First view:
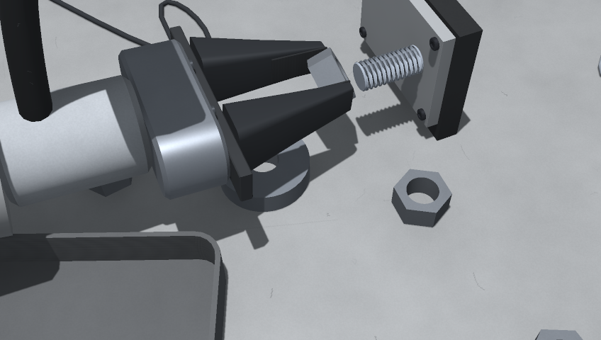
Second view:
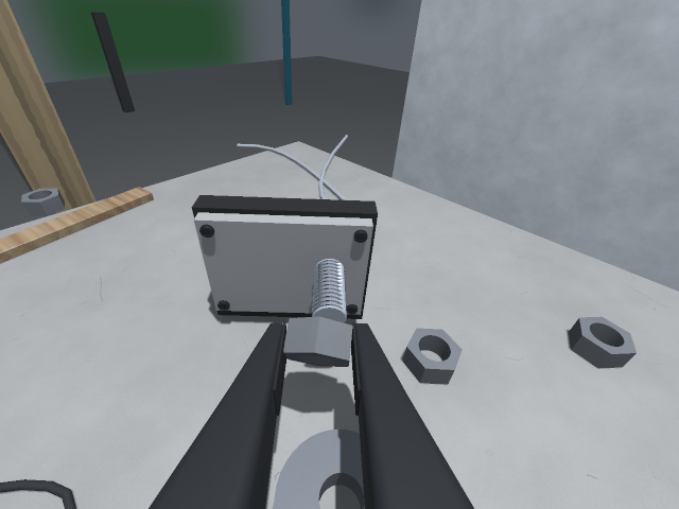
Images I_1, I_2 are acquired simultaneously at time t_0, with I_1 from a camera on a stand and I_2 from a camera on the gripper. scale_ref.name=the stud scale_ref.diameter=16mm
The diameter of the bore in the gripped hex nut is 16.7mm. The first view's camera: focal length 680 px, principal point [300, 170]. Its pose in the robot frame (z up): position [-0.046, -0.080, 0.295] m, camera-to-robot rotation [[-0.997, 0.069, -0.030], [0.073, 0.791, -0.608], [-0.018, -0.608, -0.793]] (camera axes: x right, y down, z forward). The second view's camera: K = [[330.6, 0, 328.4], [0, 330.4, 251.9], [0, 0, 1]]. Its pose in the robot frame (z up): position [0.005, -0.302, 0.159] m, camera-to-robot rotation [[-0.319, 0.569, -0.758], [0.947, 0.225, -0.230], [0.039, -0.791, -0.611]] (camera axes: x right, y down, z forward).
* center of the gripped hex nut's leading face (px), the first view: [343, 71]
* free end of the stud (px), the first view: [358, 77]
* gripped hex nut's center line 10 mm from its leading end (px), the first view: [326, 81]
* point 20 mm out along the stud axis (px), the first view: [323, 88]
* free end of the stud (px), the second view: [329, 318]
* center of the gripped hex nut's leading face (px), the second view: [321, 326]
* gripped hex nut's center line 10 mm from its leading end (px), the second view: [318, 350]
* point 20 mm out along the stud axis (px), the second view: [329, 357]
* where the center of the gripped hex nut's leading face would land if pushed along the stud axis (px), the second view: [321, 313]
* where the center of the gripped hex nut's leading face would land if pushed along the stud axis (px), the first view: [356, 67]
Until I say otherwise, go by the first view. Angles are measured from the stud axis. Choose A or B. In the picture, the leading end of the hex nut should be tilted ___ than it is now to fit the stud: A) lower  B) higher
A
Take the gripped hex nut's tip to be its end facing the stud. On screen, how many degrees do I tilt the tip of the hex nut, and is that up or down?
12°, down
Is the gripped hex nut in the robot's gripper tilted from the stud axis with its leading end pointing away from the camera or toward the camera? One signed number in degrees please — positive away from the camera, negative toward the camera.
-23
